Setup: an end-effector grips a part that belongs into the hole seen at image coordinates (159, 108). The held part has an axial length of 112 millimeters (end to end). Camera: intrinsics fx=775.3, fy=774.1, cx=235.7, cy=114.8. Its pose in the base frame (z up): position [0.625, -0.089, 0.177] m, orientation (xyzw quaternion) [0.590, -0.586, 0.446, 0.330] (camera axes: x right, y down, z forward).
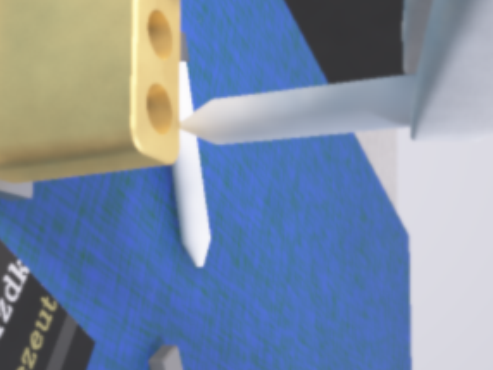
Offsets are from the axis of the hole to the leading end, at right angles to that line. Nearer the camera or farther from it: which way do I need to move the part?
Nearer the camera.
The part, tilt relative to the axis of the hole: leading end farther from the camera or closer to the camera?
farther
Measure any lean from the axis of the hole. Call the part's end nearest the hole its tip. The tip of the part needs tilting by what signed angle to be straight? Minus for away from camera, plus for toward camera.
+8°
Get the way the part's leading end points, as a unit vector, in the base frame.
[0.05, -0.13, -0.99]
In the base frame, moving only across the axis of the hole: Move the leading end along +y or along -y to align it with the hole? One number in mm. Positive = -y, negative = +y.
-11
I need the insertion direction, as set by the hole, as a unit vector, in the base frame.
[0.00, 0.00, -1.00]
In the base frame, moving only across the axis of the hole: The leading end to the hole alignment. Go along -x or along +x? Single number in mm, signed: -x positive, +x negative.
-4
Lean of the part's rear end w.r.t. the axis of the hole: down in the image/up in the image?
down
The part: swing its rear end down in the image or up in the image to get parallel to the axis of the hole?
up
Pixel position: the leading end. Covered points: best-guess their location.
(183,125)
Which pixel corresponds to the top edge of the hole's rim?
(155,83)
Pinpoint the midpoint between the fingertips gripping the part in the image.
(439,102)
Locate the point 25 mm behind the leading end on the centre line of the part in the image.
(253,118)
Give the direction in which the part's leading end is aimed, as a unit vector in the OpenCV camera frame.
[-0.85, 0.10, 0.51]
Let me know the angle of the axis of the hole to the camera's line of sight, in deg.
62
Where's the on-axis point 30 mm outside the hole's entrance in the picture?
(252,94)
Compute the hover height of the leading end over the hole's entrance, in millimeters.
1
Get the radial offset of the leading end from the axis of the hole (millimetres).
12
